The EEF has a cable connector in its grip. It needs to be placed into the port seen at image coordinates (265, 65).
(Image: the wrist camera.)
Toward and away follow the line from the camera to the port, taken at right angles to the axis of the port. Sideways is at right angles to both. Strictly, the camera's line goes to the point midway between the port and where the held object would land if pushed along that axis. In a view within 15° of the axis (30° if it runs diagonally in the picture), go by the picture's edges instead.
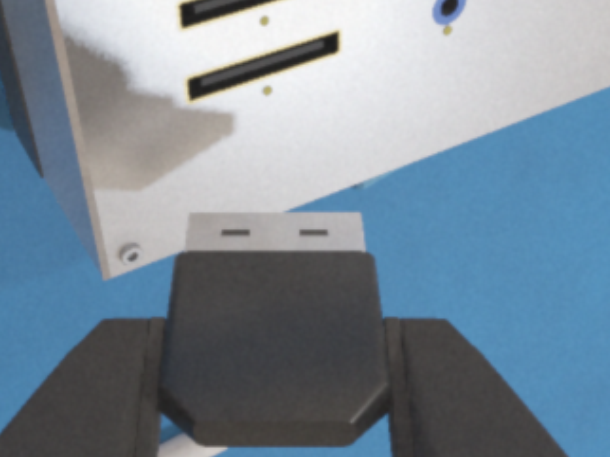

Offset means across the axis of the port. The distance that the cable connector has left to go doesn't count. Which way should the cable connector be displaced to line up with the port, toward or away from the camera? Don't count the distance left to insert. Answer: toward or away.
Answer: toward

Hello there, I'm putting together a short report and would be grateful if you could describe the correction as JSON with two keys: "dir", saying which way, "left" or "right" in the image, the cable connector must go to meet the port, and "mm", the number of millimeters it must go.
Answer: {"dir": "right", "mm": 16.9}

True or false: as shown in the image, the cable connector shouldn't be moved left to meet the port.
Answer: True

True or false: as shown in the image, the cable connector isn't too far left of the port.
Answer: False

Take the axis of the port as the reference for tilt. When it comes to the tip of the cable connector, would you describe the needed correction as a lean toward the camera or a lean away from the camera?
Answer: Toward

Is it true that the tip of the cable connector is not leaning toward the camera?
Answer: Yes

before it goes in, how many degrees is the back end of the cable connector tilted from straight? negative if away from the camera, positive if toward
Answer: +19°

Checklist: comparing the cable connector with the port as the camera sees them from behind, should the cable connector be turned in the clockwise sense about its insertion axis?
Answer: No

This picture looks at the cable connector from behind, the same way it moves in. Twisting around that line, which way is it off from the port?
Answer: Clockwise.

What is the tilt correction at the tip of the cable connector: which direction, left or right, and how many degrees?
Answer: Left, 22°

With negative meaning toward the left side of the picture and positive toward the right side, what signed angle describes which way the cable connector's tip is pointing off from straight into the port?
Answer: +22°
